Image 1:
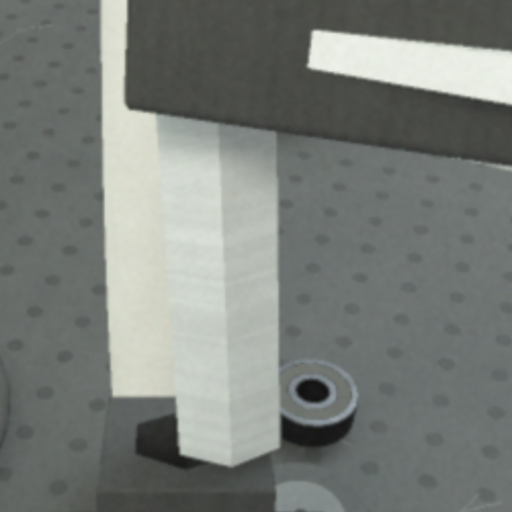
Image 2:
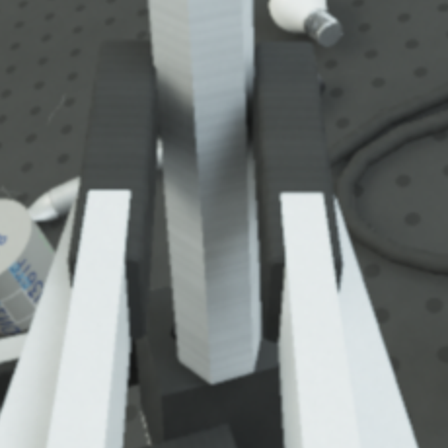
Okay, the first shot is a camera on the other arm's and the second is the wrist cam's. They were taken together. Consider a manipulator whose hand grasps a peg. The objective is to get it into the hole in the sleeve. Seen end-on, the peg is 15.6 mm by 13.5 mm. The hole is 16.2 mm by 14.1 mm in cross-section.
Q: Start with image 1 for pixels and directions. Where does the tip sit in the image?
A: [228, 435]
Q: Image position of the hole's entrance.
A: [186, 438]
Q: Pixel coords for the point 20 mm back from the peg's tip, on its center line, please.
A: [222, 303]
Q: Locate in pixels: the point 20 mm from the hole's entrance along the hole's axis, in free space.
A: [186, 305]
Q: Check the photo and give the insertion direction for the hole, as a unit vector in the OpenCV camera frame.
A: [0.00, 0.85, 0.52]
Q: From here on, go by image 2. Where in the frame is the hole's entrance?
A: [211, 325]
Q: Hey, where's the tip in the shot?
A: [220, 348]
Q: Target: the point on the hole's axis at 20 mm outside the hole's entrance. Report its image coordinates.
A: [210, 248]
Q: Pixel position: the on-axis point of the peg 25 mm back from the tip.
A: [214, 245]
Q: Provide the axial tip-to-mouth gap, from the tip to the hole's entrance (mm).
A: 1
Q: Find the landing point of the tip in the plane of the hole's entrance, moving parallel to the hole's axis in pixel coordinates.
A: [220, 350]
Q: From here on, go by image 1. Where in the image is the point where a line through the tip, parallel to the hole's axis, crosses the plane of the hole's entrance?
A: [227, 439]
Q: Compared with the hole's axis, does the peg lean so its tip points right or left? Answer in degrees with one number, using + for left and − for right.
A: -3
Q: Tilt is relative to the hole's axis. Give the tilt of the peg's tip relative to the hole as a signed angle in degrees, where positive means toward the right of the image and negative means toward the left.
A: +3°
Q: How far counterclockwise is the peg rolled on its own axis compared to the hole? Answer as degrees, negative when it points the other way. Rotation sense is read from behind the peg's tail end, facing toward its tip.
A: 2
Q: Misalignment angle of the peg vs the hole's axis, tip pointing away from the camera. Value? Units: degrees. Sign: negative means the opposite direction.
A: 1
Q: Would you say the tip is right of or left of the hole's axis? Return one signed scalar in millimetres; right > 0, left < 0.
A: 6
